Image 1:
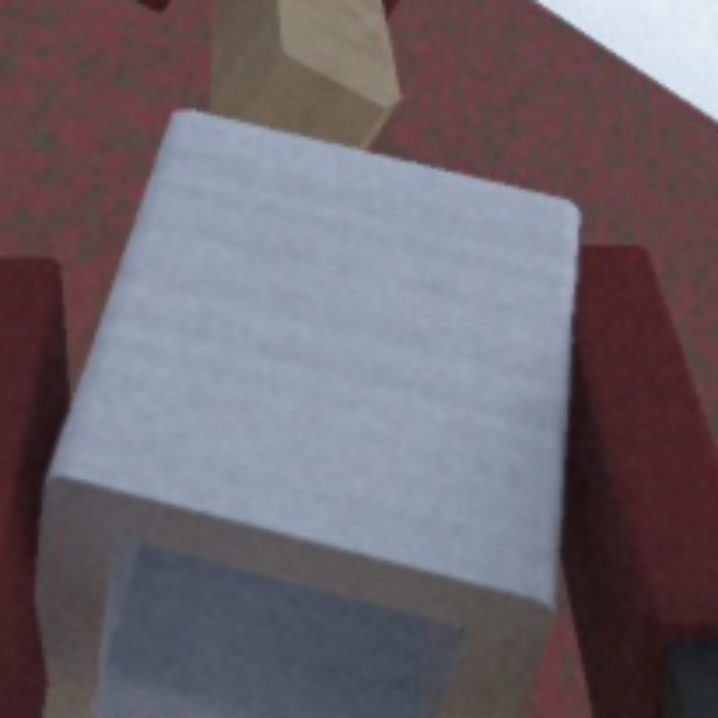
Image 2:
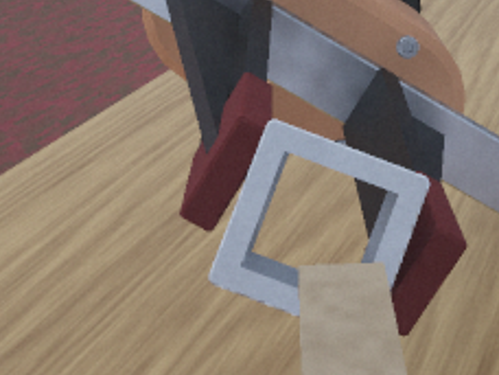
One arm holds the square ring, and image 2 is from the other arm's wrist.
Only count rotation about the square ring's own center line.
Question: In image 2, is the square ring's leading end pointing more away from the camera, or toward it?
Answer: Toward

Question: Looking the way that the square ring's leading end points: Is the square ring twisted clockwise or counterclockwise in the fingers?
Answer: Clockwise
